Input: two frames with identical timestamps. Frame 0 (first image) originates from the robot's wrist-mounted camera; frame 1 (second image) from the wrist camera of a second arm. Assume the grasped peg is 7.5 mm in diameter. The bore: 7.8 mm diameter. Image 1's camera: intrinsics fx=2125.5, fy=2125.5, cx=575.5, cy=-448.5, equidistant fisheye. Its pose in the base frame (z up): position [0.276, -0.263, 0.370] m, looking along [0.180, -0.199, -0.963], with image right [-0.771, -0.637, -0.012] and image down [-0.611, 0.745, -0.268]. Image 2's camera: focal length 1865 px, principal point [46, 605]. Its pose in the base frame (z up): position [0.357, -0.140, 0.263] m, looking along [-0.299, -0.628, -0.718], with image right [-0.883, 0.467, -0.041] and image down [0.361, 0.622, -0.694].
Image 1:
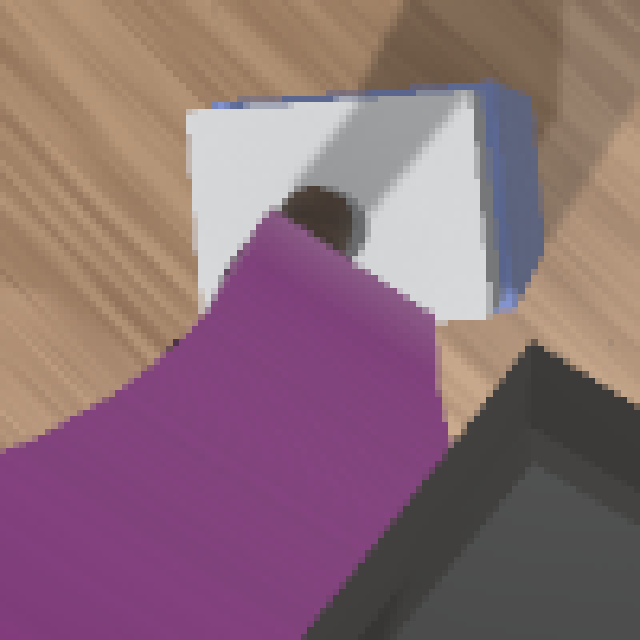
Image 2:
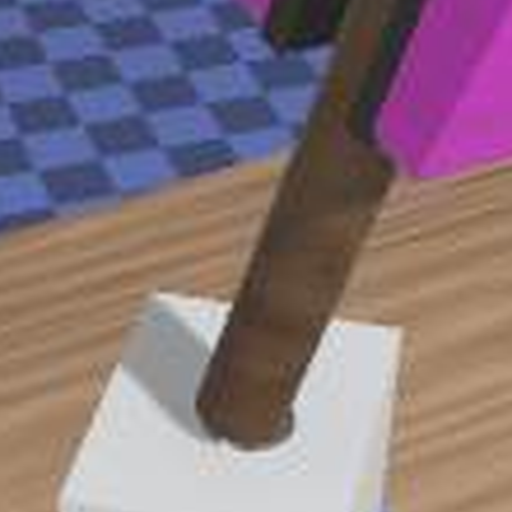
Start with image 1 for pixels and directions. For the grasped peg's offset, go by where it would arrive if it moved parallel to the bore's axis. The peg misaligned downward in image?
No
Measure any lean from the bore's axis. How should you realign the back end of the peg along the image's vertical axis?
Tilt it up
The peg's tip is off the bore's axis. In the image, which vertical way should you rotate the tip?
Down
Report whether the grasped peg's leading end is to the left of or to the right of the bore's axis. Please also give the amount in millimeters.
left, 1.1 mm
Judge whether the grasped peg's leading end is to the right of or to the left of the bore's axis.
left
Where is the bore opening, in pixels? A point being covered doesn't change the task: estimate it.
[328, 227]
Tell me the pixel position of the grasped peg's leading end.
[316, 220]
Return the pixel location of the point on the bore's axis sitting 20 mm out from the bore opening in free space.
[299, 238]
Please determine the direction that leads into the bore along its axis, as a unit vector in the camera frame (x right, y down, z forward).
[0.01, 0.27, 0.96]
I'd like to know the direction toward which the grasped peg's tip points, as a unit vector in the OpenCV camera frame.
[0.00, 0.00, 1.00]
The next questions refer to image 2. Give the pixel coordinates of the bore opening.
[249, 419]
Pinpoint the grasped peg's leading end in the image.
[236, 416]
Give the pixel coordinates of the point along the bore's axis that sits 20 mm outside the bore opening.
[259, 214]
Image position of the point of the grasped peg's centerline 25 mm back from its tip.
[338, 176]
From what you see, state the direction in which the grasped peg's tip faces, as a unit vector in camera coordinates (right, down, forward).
[-0.21, 0.61, 0.76]
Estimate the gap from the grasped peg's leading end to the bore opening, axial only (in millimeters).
1.0 mm
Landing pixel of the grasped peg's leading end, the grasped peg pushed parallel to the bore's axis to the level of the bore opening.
[236, 425]
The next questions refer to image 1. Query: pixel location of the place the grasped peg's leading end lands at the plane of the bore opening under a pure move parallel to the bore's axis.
[317, 220]
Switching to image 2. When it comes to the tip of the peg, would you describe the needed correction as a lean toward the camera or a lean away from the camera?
Toward
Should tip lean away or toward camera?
toward
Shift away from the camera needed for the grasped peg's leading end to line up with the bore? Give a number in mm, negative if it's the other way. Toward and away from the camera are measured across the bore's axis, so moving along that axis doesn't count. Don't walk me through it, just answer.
+0.8
